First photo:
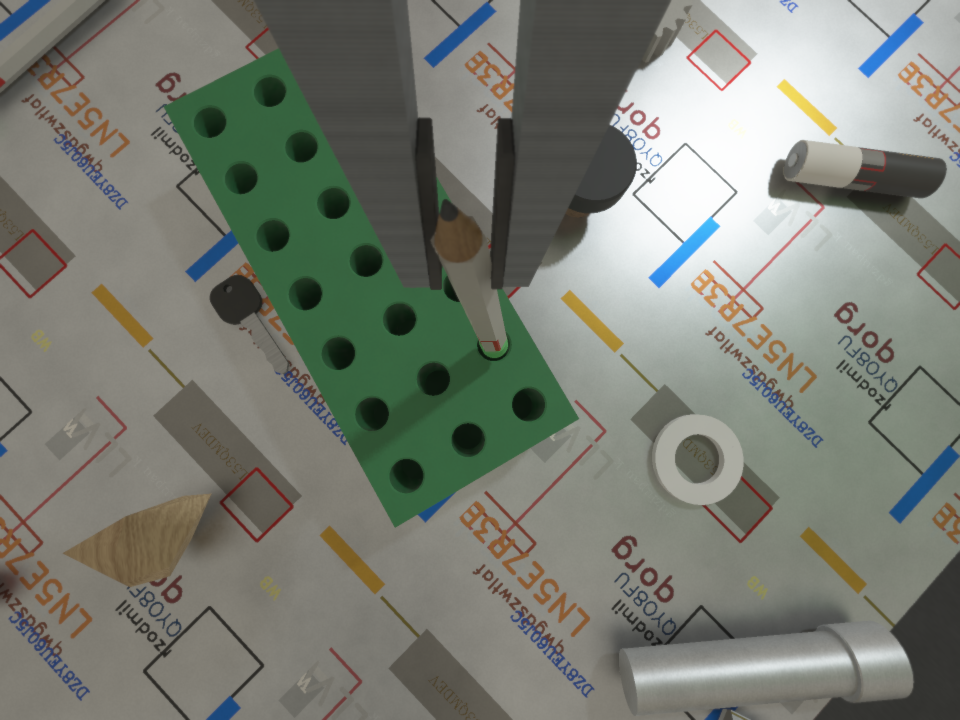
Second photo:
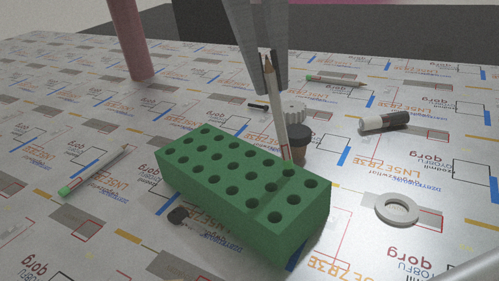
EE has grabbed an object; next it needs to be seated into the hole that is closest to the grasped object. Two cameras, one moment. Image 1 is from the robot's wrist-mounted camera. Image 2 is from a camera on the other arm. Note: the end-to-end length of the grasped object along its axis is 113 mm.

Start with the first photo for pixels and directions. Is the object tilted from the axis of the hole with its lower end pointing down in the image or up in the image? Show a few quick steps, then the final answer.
Lower end at [494, 345]
50 mm back along its center line: [482, 310]
If it were straight, that would be at [504, 321]
The difference has a component of 11.0 px up in the image
At about 3.69 px/mm, that's 11.0 / 3.69 = 3.0 mm
Its back end leans asin(3.0 / 50) = 3° that way, so its lower end points down in the image
=> Down
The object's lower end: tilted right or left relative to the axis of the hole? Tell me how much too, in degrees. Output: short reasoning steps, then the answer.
Lower end at [494, 345]
50 mm back along its center line: [482, 310]
If it were straight, that would be at [504, 321]
The difference has a component of 21.7 px left
At about 3.74 px/mm, that's 21.7 / 3.74 = 5.8 mm
Its back end leans asin(5.8 / 50) = 7° that way, so its lower end points right
=> Right, 7°
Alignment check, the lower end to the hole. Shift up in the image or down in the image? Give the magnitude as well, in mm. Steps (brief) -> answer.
Lower end at [494, 345], hole at [493, 344]
Gap along the axis ≈ 7.7 mm
Pushed straight in, it lands at [493, 347]
Its miss has a component of 3.1 px down in the image
Scale that way ≈ 2.61 px/mm
Offset = 3.1 / 2.61 = 1.2 mm
=> Up, 1.2 mm
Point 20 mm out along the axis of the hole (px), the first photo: [496, 337]
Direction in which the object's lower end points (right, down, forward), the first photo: [0.09, 0.16, 0.98]
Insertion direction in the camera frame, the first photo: [-0.02, 0.10, 0.99]
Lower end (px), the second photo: [288, 167]
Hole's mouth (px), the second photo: [288, 172]
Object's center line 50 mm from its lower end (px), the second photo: [279, 123]
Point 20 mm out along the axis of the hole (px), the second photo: [287, 156]
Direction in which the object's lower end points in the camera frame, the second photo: [0.22, 0.82, 0.53]
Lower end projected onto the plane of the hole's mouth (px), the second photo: [288, 173]
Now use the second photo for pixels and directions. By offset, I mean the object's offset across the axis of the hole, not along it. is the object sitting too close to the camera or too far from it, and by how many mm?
too close to the camera, 1.1 mm
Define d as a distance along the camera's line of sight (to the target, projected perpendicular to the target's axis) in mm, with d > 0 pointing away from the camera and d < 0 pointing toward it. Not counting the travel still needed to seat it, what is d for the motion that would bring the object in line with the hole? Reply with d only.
1.1
